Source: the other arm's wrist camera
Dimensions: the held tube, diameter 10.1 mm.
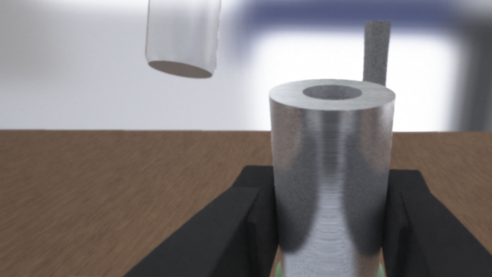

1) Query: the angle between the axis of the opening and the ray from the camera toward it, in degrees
76°
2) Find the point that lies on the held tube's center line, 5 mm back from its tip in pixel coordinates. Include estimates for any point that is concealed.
(183,37)
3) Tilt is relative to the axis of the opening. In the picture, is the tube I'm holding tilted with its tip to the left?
Yes
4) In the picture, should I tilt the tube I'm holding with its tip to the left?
No
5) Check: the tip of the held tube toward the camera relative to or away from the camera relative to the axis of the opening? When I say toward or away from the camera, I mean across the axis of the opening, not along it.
Toward
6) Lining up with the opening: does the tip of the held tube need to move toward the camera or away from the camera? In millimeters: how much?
Away, 9.4 mm
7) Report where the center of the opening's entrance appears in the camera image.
(332,91)
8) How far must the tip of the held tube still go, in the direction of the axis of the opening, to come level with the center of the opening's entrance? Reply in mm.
6.3 mm
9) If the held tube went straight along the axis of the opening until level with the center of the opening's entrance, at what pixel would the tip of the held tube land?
(188,110)
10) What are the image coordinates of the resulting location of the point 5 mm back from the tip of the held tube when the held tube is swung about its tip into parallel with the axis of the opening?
(174,35)
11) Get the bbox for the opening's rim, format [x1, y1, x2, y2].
[302, 84, 362, 99]
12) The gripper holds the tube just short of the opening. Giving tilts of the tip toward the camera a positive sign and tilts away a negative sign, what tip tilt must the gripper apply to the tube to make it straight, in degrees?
-26°
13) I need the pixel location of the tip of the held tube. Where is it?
(181,70)
